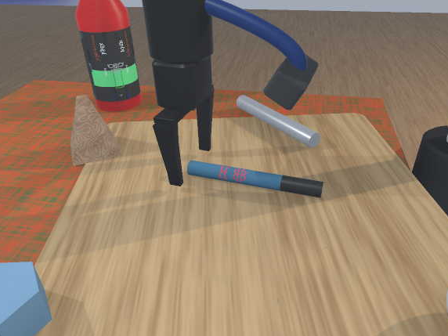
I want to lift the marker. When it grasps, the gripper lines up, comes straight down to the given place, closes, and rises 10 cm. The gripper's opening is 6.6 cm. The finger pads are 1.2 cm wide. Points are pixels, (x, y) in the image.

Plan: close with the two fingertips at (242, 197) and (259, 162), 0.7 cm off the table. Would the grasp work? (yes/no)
yes
